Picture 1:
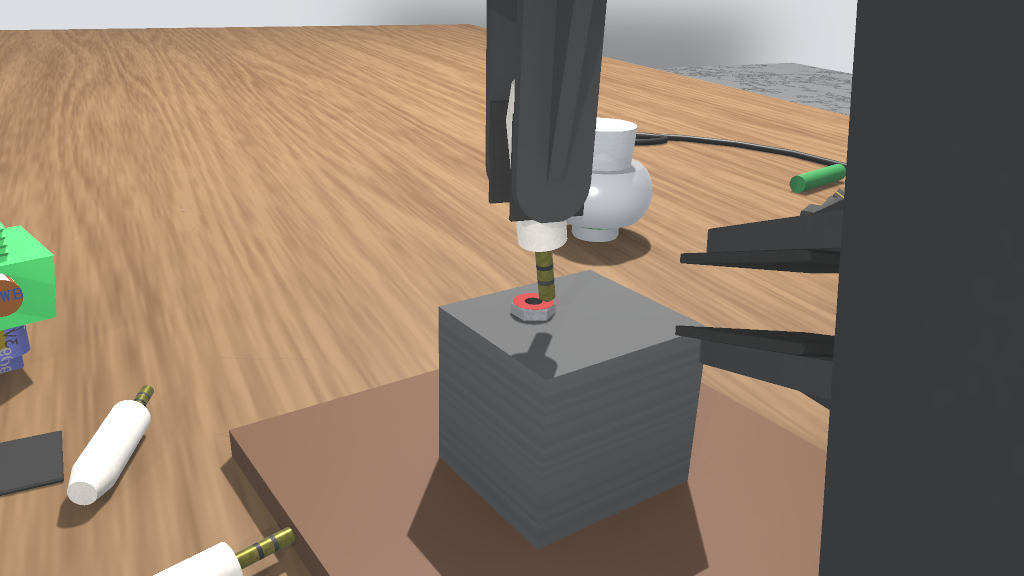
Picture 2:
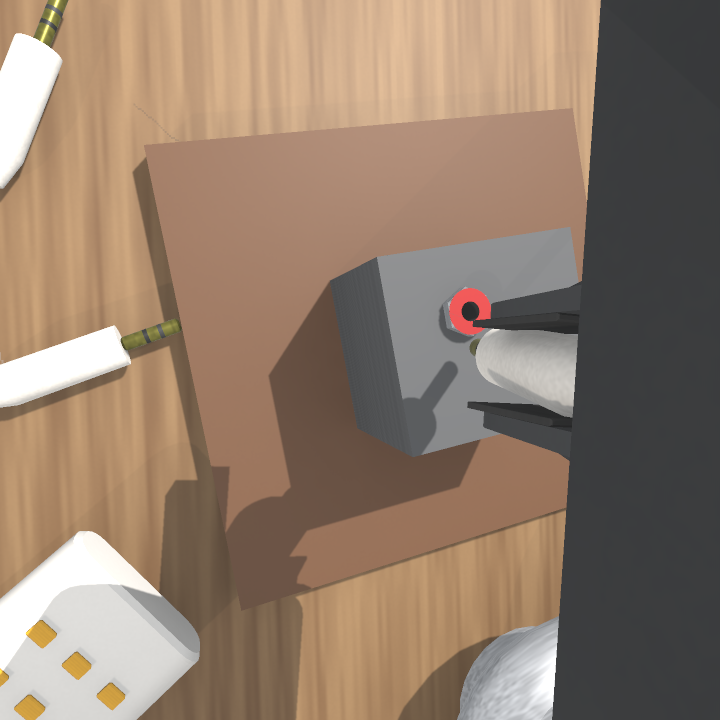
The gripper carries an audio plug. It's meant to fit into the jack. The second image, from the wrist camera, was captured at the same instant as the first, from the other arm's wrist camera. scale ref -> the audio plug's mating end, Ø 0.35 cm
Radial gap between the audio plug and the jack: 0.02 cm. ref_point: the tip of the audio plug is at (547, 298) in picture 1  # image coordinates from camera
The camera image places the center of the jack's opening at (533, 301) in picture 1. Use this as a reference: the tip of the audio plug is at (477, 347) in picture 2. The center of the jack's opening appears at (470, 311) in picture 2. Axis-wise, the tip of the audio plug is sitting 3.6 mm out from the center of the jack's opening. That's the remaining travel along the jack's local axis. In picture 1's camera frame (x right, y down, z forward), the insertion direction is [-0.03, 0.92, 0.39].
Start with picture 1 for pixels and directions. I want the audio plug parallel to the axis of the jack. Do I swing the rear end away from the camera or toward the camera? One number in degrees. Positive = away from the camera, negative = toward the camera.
9
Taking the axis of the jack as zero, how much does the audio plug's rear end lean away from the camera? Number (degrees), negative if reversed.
-9
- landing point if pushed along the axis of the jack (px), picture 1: (546, 314)
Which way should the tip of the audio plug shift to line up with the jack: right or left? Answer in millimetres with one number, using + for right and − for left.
-3
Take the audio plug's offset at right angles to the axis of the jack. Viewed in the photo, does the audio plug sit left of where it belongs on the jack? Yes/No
No
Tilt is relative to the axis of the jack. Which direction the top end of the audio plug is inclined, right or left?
It is inclined to the left.
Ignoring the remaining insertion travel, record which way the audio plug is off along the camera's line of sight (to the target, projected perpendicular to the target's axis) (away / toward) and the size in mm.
Toward, 6 mm
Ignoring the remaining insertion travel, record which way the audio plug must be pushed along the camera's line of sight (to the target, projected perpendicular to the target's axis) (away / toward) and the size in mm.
Away, 6 mm
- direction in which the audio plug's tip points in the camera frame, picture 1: [0.09, 0.85, 0.52]
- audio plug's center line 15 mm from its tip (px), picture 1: (542, 235)
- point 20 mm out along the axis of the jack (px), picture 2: (529, 303)
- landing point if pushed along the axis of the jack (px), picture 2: (468, 347)
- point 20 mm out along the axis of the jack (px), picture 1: (537, 213)
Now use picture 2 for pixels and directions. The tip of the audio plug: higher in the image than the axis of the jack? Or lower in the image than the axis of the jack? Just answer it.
lower
